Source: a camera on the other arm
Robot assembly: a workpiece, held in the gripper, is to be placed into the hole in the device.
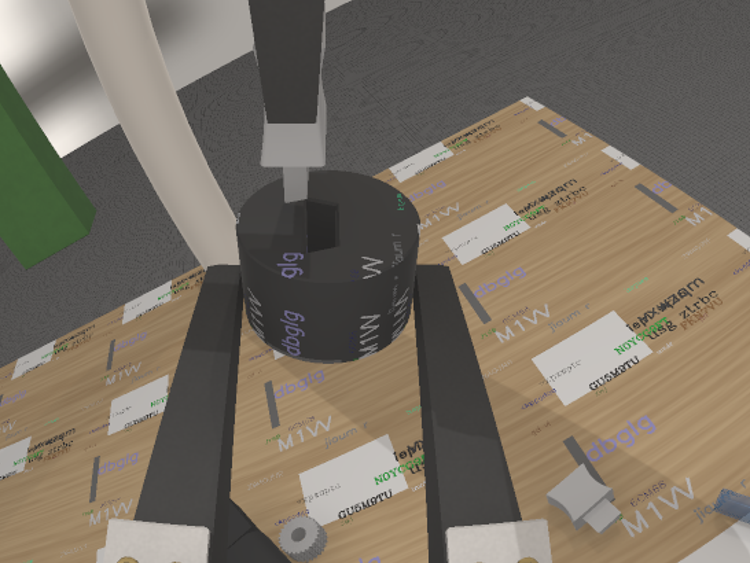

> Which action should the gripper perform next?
Shift the workpiece 4 mm right and 8 mm towards the camera. Then slide it straight in.
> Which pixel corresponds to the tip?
[297, 182]
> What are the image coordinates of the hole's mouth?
[320, 223]
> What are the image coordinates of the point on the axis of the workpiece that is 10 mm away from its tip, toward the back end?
[296, 140]
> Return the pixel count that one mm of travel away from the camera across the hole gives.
3.1
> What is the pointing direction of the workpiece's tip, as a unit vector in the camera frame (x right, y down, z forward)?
[0.01, 0.81, 0.59]
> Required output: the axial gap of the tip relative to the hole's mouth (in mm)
5 mm
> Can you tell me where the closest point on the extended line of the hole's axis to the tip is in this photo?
[320, 204]
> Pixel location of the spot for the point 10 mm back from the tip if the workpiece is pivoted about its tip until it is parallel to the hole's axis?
[296, 139]
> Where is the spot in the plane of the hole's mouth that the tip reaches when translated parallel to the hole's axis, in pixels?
[298, 201]
